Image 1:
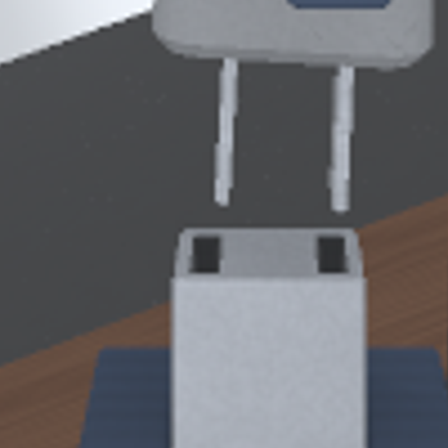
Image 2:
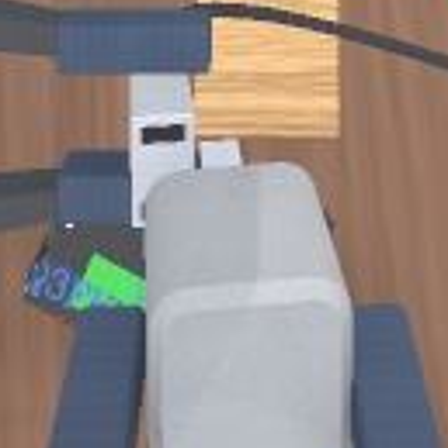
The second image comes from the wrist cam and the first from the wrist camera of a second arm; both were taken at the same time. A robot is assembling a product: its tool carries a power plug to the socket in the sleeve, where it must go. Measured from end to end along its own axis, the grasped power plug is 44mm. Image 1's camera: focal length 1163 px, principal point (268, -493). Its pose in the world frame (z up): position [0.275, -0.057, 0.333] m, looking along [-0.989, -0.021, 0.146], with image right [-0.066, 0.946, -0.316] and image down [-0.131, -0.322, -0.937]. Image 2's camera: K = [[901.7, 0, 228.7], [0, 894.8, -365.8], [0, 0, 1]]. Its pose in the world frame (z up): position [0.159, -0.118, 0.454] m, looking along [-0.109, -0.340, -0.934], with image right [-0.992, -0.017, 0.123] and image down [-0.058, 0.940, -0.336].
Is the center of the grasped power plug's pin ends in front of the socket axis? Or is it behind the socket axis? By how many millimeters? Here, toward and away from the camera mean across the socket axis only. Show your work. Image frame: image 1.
Image 1: tip at (280, 196), socket at (268, 252)
Image 2: tip at (218, 180), socket at (163, 171)
Let g be the gap along the axis, d the offset away from image 1's camera, and s the offset to the right in image 1
s ≈ 1.2 mm
In image 1 it looks 5.2 mm out along the axis: 0.91 g + 0.42 d = 5.2
In image 2 it looks 9.2 mm across the axis (right is positive): 1.0 d - 0.06 s = 9.2
Solving: g = 1.4 mm, d = 9.3 mm
Final answer: 9.3 mm behind
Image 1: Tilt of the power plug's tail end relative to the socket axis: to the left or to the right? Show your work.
Tip at (280, 196)
20 mm back along its center line: (290, 6)
If it were straight, that would be at (280, 6)
The difference has a component of 10.4 px to the right
At about 8.91 px/mm, that's 10.4 / 8.91 = 1.2 mm
Its tail end leans asin(1.2 / 20) = 3° that way, so its tip points to the left
Final answer: Right
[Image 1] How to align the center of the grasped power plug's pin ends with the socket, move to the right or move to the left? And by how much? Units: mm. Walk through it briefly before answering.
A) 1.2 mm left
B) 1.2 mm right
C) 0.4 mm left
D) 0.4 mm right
Tip at (280, 196), socket at (268, 252)
Gap along the axis ≈ 1.4 mm
Pushed straight in, it lands at (280, 210)
Its miss has a component of 11.5 px to the right
Scale that way ≈ 9.45 px/mm
Offset = 11.5 / 9.45 = 1.2 mm
Final answer: A
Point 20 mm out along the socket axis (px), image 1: (268, 46)
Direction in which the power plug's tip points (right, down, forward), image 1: [-0.06, 0.99, -0.13]
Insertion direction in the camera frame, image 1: [0.00, 0.99, -0.13]
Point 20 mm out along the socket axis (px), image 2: (168, 249)
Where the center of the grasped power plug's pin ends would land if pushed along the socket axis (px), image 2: (217, 175)
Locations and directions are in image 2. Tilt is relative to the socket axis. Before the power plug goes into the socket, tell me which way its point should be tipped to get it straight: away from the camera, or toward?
Away
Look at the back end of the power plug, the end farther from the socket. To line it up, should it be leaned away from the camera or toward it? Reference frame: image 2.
Toward it
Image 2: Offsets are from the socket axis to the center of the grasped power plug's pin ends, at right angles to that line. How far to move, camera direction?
2.3 mm toward the camera.
